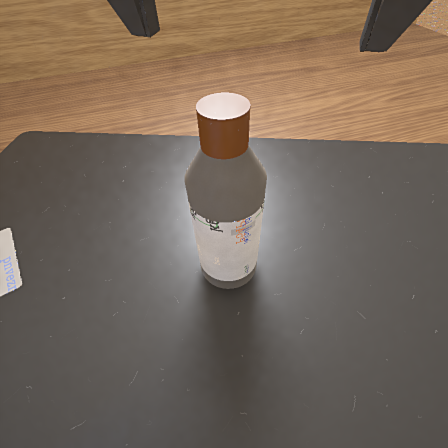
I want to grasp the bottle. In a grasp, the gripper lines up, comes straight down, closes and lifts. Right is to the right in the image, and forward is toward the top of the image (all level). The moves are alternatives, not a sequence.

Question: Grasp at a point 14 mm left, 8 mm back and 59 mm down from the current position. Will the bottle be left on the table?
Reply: No.

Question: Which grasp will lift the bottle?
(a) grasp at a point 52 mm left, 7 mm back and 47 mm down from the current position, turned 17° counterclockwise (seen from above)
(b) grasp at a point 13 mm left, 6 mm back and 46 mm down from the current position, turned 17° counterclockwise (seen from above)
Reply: (b)

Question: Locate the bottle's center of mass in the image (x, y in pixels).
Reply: (227, 219)

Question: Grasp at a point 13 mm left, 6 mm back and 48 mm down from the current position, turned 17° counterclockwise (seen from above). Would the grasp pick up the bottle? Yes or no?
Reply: Yes

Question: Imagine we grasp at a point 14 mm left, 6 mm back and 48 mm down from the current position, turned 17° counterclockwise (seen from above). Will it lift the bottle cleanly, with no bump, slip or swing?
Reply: Yes

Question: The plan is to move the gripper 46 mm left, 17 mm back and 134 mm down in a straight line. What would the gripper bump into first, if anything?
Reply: The bottle

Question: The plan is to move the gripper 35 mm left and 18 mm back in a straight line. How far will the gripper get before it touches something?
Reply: All the way
